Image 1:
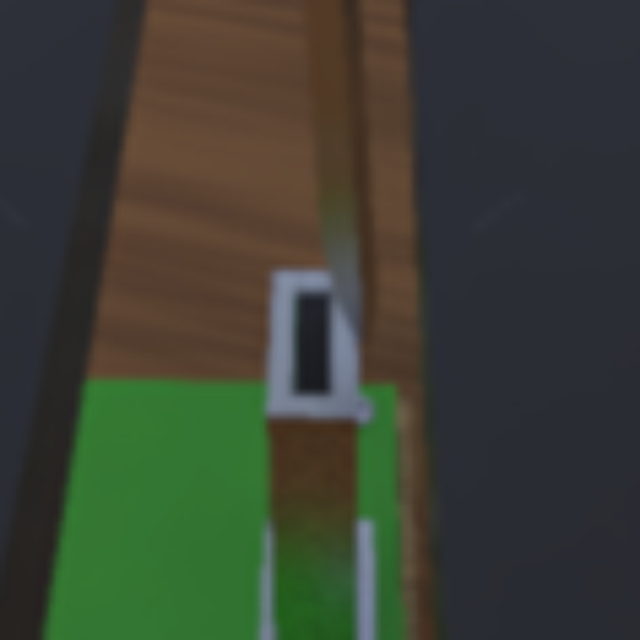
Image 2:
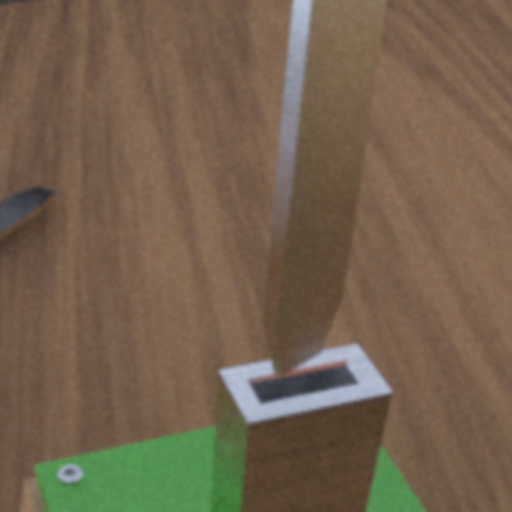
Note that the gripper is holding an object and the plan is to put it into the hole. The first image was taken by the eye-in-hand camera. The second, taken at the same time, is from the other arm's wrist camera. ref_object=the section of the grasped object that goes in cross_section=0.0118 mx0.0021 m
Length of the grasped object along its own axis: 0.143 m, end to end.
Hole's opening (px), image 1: [313, 340]
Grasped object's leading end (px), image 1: [351, 322]
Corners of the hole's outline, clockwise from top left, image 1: [297, 292], [330, 292], [329, 391], [294, 391]
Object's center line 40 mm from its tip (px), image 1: [333, 38]
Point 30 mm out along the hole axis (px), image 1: [309, 142]
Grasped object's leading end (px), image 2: [297, 363]
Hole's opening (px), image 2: [305, 381]
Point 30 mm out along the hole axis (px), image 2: [334, 173]
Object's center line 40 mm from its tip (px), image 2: [337, 37]
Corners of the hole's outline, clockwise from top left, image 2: [250, 380], [346, 362], [360, 381], [262, 401]
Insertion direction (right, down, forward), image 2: [-0.08, 0.71, 0.70]
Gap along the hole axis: 7.5 mm
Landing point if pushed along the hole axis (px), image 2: [291, 410]
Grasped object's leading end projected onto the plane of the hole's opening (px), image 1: [352, 371]
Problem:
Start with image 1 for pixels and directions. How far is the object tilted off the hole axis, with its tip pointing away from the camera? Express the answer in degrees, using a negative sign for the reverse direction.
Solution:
-1
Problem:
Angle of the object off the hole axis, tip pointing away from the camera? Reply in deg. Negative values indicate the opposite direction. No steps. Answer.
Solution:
-1
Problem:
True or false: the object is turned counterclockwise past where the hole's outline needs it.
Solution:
True
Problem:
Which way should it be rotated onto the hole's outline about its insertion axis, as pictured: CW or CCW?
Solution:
CW
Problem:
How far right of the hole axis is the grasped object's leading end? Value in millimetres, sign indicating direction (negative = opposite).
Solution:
4.7
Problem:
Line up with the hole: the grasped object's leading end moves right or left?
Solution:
Left
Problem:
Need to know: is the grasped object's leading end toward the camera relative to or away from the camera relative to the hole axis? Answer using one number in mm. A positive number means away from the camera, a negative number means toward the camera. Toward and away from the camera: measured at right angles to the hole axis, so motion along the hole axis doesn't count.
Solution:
-4.2
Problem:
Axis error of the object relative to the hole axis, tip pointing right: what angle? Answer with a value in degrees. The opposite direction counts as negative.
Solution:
3
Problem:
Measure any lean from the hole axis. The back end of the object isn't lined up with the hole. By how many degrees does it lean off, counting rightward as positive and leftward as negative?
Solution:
-3°
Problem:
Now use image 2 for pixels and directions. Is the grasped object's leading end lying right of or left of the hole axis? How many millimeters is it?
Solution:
Left, 1.3 mm
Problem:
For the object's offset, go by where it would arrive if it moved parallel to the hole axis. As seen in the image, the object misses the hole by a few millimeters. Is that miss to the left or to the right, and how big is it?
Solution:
To the left, 1.3 mm
